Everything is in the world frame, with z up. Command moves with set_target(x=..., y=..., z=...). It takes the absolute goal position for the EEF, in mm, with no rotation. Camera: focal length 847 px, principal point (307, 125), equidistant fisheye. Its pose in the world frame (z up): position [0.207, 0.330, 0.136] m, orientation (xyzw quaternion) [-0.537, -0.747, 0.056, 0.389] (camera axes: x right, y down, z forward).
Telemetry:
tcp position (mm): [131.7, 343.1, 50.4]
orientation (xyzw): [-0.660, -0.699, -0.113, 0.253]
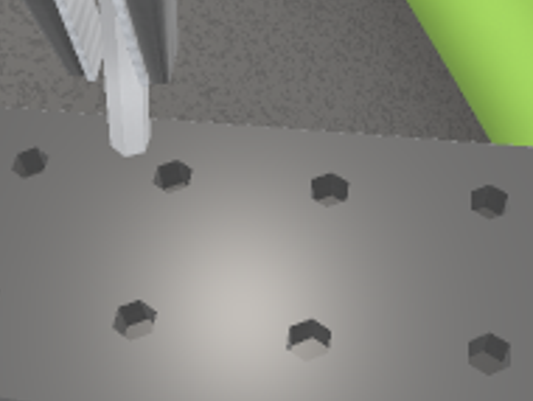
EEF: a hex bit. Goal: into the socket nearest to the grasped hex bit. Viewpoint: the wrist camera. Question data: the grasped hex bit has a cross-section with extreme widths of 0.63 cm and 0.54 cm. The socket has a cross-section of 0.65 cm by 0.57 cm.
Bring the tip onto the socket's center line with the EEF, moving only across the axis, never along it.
set_target(x=134.2, y=348.7, z=54.1)

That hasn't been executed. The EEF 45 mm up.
set_target(x=131.7, y=343.1, z=95.4)
